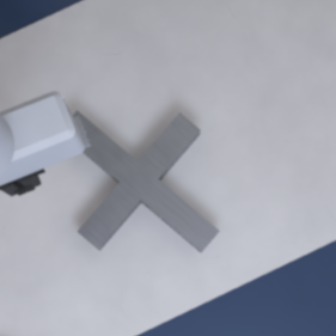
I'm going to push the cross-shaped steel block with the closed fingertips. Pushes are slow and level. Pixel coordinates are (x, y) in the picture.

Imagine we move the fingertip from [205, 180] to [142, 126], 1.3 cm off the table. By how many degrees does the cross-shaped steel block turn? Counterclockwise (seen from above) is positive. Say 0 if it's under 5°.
36
